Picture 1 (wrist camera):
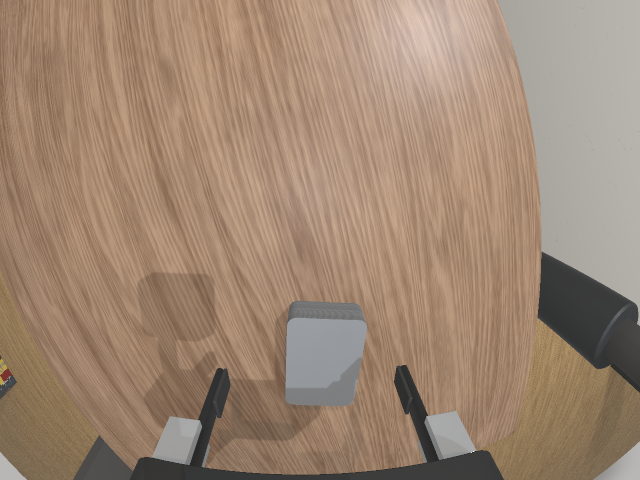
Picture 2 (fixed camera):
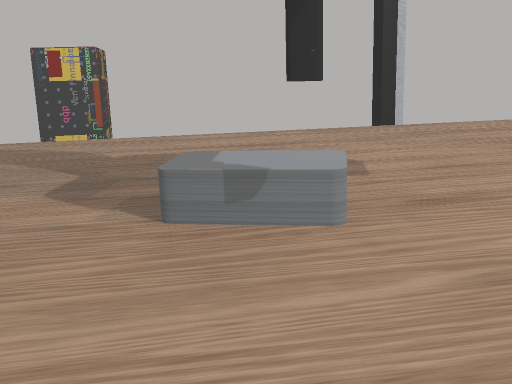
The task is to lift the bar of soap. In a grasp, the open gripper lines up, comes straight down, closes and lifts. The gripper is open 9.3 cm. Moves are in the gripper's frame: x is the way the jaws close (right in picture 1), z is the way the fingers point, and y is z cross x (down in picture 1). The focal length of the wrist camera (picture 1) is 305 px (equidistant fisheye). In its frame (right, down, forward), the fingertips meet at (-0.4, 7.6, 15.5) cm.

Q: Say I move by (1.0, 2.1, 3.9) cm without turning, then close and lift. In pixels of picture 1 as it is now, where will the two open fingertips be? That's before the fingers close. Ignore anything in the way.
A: (259, 363) and (392, 359)

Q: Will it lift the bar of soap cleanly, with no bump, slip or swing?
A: Yes
